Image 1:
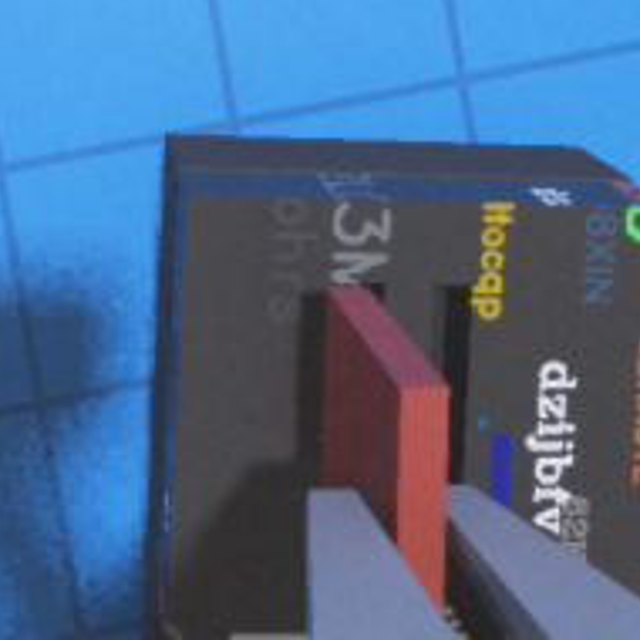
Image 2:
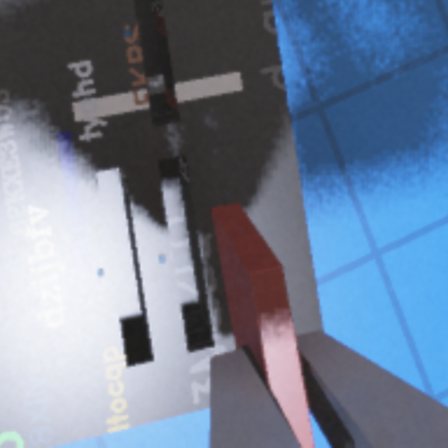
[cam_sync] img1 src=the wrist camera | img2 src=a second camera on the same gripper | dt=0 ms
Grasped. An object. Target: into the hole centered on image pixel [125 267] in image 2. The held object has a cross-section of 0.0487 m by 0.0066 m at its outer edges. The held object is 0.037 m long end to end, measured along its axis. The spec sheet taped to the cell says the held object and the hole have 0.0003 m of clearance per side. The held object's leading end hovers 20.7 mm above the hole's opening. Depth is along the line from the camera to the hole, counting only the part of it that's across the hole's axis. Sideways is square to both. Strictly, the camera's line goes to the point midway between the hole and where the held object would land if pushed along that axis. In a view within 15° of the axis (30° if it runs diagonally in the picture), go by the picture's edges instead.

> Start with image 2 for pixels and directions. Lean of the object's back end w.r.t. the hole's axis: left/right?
left
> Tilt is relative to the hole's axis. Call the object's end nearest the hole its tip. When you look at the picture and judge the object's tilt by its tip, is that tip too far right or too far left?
The tip is too far right.
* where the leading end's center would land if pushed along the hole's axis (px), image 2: x=219, y=273
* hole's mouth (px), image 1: x=446, y=421
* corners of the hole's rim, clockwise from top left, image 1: x=433, y=283, x=472, y=284, x=459, y=559, x=419, y=558
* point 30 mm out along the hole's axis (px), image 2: x=146, y=319
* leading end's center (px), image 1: x=342, y=438
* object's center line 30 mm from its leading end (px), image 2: x=278, y=376
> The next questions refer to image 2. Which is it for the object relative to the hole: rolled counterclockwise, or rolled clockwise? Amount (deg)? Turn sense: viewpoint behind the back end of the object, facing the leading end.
counterclockwise, 1.3°
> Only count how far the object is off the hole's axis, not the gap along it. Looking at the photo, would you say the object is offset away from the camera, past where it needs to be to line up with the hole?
Yes
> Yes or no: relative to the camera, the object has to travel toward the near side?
Yes
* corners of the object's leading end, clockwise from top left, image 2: x=210, y=207, x=238, y=202, x=275, y=408, x=247, y=415
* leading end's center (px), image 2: x=243, y=308
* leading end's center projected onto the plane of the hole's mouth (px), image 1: x=317, y=382
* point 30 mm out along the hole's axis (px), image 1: x=504, y=512
